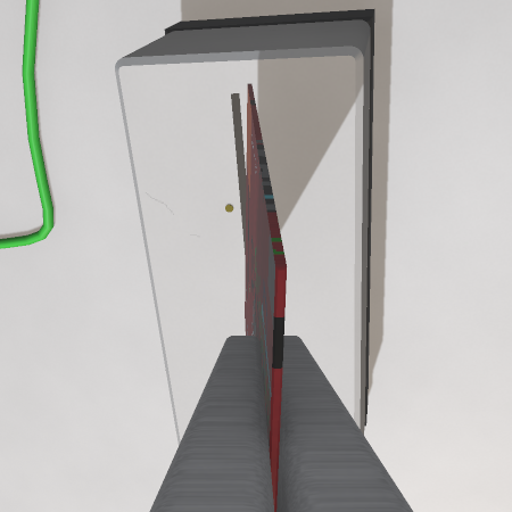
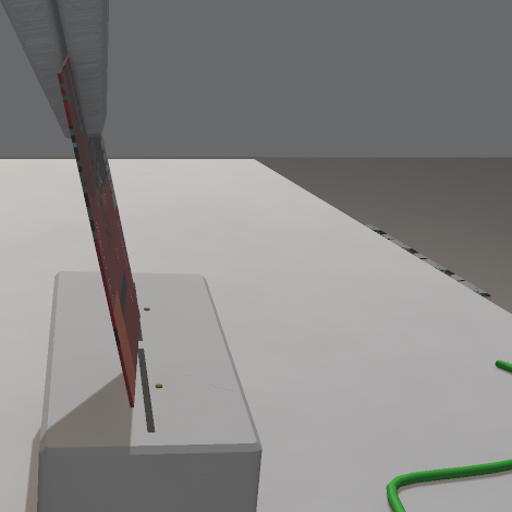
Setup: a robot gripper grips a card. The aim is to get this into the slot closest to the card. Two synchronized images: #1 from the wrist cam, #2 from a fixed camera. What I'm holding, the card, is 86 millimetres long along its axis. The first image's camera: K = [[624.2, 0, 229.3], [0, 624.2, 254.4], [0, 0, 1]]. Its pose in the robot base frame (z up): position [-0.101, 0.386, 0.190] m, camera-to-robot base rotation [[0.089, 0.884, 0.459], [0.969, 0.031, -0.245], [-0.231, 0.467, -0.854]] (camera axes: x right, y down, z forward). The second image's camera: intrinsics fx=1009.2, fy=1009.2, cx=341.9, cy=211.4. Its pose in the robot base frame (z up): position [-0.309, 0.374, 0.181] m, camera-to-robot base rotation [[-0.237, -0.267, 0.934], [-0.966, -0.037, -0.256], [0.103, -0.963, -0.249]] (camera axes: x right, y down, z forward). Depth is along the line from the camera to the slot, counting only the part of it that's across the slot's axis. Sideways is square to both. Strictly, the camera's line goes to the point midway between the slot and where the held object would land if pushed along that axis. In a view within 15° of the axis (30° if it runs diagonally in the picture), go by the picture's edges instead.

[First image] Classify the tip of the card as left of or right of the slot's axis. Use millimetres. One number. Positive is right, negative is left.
0.7

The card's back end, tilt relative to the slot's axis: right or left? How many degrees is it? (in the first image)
10 deg right

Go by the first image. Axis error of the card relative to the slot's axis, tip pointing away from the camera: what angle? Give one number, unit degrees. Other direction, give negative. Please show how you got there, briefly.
Tip at (247, 208)
50 mm back along its center line: (256, 326)
If it were straight, that would be at (180, 340)
The difference has a component of 41.7 px closer to the camera
At about 5.26 px/mm, that's 41.7 / 5.26 = 7.9 mm
Its back end leans asin(7.9 / 50) = 9° that way, so its tip points farther from the camera
=> 9

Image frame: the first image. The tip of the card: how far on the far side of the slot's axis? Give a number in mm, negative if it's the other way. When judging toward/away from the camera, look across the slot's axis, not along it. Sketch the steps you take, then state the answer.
The first image: tip at (247, 208), slot at (244, 208)
The second image: tip at (135, 358), slot at (145, 386)
Let g be the gap along the axis, d the offset away from the first image's camera, and s the offset to the right in the first image
s ≈ 0.7 mm
In the first image it looks -0.3 mm out along the axis: 0.45 g + 0.89 d = -0.3
In the second image it looks 7.7 mm out along the axis: 0.91 g + 0.38 d + 0.18 s = 7.7
Solving: g = 10.7 mm, d = -5.8 mm
=> -5.8

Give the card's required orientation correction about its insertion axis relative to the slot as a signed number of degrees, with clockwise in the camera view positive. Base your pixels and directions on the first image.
-5°

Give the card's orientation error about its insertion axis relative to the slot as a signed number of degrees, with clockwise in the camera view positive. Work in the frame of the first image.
5°
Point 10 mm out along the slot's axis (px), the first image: (235, 225)
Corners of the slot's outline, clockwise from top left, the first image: (230, 95), (239, 95), (256, 303), (249, 303)
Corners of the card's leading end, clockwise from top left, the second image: (137, 318), (140, 318), (134, 405), (130, 405)
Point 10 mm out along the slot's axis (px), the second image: (147, 354)
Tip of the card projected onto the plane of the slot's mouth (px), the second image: (133, 394)
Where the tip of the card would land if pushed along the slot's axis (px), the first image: (257, 189)
